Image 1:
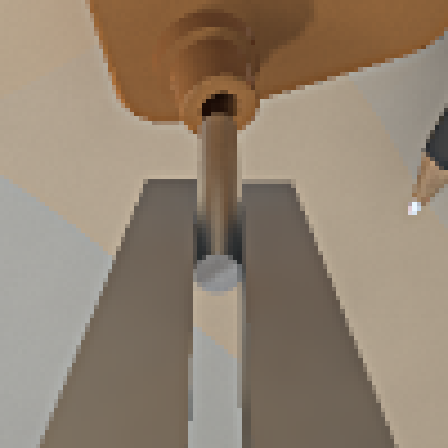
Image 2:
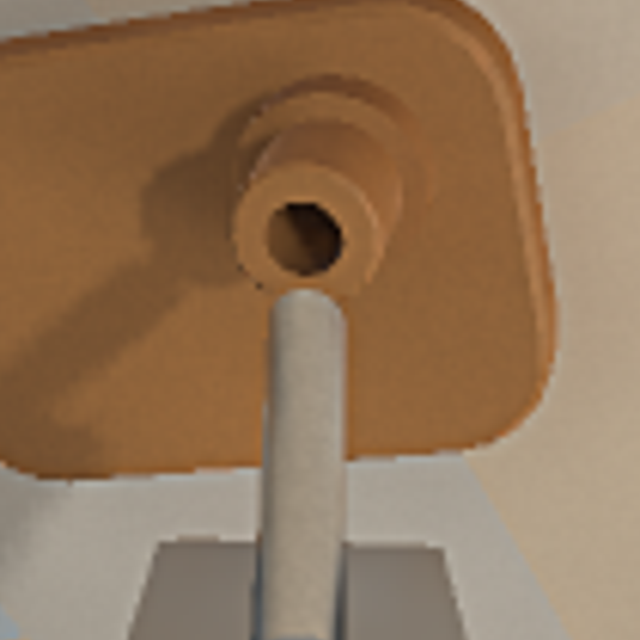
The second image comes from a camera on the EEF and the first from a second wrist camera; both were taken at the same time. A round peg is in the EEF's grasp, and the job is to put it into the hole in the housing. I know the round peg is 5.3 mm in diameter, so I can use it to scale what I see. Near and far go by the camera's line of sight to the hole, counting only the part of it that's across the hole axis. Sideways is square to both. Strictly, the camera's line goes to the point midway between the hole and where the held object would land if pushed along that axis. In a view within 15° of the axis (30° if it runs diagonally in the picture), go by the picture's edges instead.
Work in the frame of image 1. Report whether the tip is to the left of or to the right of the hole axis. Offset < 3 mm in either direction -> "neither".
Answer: neither
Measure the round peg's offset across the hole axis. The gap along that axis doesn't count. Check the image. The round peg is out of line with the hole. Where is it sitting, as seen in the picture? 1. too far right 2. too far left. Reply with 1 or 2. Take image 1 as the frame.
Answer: 2
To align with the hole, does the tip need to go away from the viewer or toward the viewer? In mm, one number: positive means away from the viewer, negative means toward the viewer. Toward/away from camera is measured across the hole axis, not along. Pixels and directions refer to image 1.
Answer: 3
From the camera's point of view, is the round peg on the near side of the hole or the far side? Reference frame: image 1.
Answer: The near side.
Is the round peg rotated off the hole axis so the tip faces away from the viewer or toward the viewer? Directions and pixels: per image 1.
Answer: away
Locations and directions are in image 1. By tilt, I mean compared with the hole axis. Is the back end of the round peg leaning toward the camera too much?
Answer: Yes
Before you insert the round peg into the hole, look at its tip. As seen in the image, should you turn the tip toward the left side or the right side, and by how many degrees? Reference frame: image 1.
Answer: The left side, 8.4 degrees
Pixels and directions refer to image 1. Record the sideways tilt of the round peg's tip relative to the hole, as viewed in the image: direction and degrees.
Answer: Right, 8.4°
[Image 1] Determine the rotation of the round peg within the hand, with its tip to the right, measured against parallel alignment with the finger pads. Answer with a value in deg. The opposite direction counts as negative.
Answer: 0.0
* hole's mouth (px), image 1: (220, 108)
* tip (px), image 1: (218, 131)
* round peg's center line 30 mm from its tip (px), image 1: (217, 264)
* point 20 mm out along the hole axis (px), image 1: (250, 208)
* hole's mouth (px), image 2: (303, 239)
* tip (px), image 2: (305, 320)
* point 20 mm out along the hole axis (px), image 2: (237, 371)
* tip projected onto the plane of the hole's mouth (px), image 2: (327, 273)
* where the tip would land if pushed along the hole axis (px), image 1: (208, 96)
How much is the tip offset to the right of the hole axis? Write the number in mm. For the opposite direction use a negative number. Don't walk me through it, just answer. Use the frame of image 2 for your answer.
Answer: 3
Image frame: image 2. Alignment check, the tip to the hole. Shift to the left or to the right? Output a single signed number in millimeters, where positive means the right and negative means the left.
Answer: -3
